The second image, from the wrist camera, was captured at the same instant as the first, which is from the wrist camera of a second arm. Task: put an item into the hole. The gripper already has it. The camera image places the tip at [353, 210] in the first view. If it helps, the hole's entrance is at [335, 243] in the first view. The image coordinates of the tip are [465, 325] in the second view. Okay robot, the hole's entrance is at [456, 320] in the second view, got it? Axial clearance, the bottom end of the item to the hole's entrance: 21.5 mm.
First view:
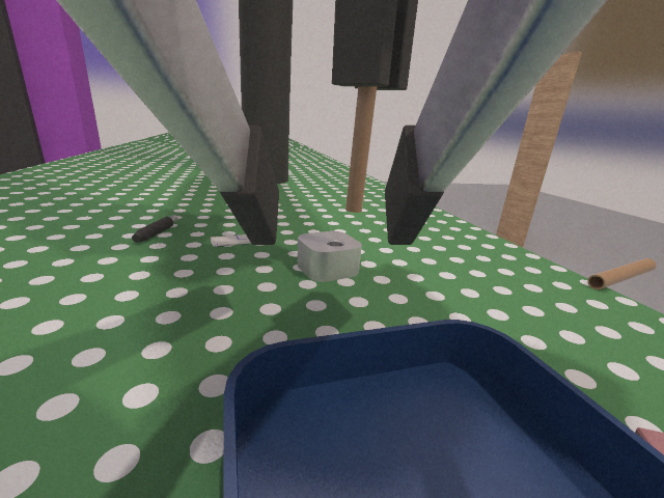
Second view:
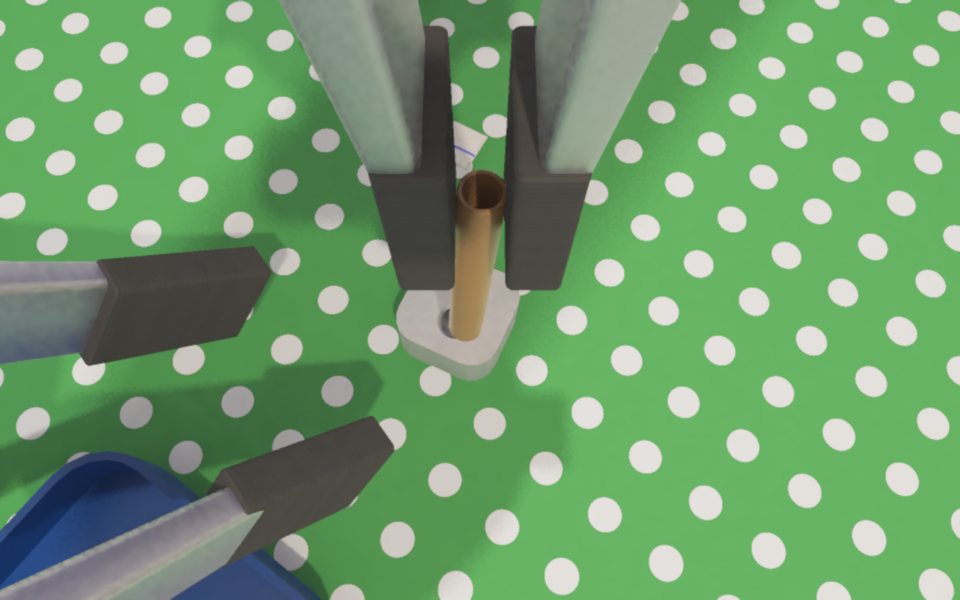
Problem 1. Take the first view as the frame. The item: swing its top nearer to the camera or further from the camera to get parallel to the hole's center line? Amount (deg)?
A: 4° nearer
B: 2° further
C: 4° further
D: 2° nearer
D

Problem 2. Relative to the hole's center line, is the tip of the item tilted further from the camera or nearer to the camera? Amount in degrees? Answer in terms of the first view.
Nearer, 2°

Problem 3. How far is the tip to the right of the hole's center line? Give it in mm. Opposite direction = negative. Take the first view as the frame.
9.1

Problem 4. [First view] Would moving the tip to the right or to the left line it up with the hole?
Left

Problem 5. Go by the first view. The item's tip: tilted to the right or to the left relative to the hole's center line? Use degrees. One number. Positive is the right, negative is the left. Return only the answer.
-1

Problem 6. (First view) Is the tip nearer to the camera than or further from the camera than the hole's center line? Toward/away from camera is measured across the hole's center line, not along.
Nearer

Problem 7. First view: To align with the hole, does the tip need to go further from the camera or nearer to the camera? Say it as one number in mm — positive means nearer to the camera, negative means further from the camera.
-2.4
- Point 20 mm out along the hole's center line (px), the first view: [337, 210]
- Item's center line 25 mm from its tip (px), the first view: [358, 165]
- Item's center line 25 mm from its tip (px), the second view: [469, 292]
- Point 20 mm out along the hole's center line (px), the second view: [455, 297]
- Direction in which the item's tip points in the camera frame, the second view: [-0.06, 0.36, 0.93]
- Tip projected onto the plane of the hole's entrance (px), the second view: [465, 348]
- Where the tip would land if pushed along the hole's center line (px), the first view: [350, 245]
